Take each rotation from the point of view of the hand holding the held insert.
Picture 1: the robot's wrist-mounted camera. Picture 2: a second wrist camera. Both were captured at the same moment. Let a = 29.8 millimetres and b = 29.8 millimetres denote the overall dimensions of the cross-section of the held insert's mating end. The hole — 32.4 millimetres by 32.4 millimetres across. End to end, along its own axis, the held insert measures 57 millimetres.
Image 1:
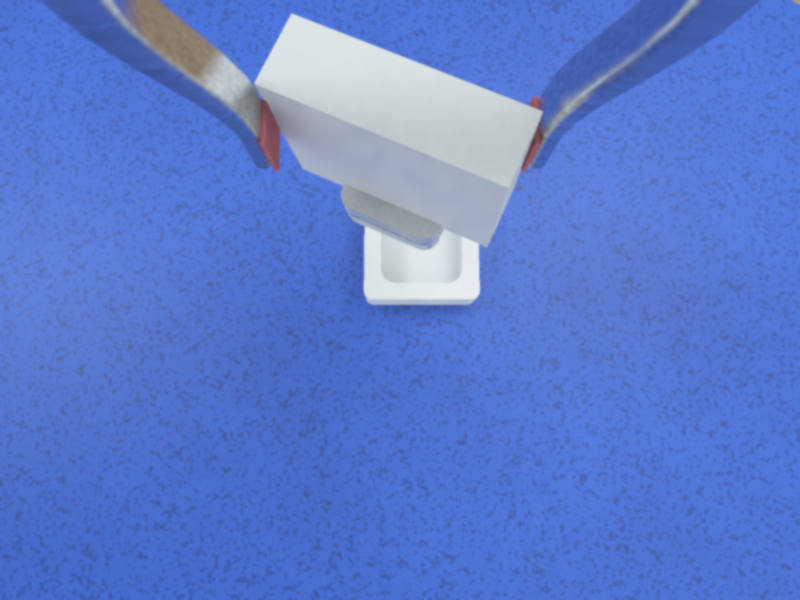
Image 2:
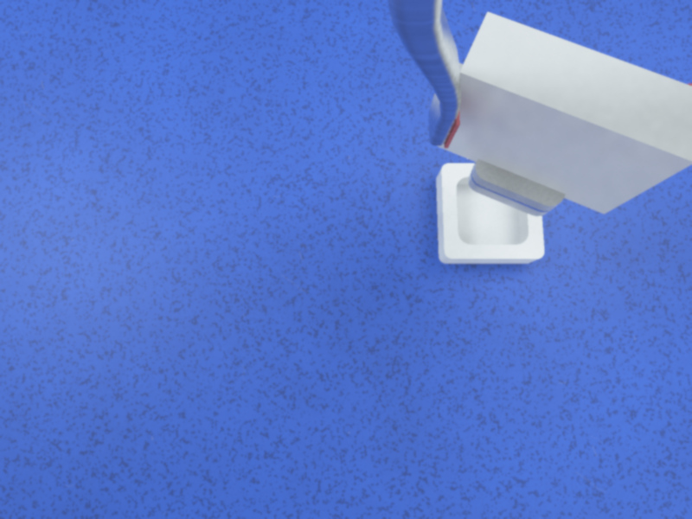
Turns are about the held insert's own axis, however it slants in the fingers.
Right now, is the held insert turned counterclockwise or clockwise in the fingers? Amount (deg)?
25 deg clockwise
